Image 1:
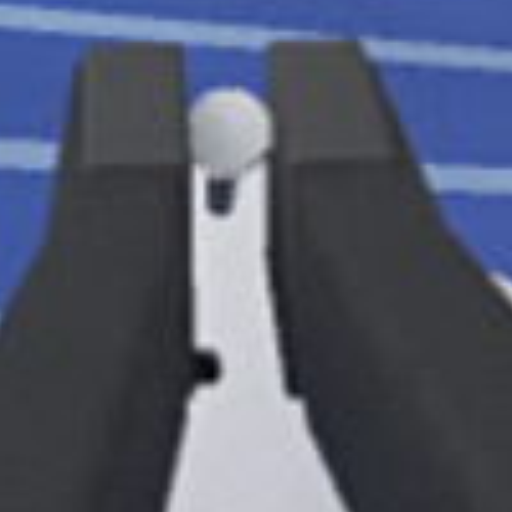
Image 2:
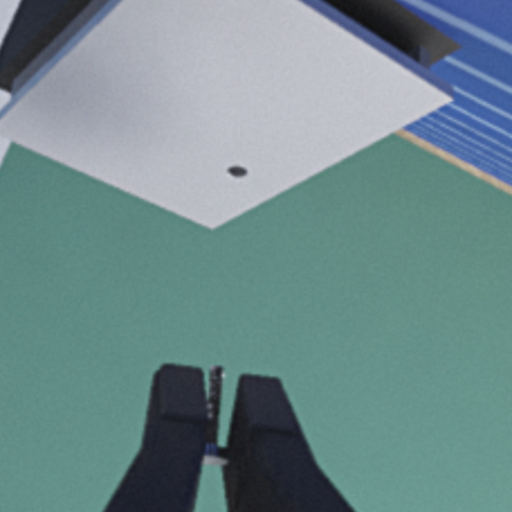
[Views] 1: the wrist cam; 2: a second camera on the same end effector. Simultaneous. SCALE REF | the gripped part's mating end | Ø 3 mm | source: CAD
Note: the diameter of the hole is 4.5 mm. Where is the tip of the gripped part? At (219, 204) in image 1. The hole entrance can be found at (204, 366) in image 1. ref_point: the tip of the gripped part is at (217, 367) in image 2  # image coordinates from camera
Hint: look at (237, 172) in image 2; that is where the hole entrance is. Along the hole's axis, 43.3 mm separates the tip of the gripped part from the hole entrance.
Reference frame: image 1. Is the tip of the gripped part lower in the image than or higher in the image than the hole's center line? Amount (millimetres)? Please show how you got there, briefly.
Leading end at (219, 204), hole at (204, 366)
Gap along the axis ≈ 43.3 mm
Pushed straight in, it lands at (205, 331)
Its miss has a component of 35.1 px up in the image
Scale that way ≈ 9.0 px/mm
Offset = 35.1 / 9.0 = 3.9 mm
=> Higher, 3.9 mm
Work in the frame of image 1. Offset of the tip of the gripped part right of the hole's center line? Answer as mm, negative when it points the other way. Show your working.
Leading end at (219, 204), hole at (204, 366)
Gap along the axis ≈ 43.3 mm
Pushed straight in, it lands at (205, 331)
Its miss has a component of 1.9 px right
Scale that way ≈ 9.12 px/mm
Offset = 1.9 / 9.12 = 0.2 mm
=> 0.2
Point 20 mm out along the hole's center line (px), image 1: (210, 316)
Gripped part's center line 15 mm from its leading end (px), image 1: (226, 146)
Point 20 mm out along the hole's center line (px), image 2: (230, 255)
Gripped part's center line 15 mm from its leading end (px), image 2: (211, 439)
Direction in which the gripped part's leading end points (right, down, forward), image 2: [0.10, -0.92, 0.38]
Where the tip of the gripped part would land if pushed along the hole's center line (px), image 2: (232, 181)
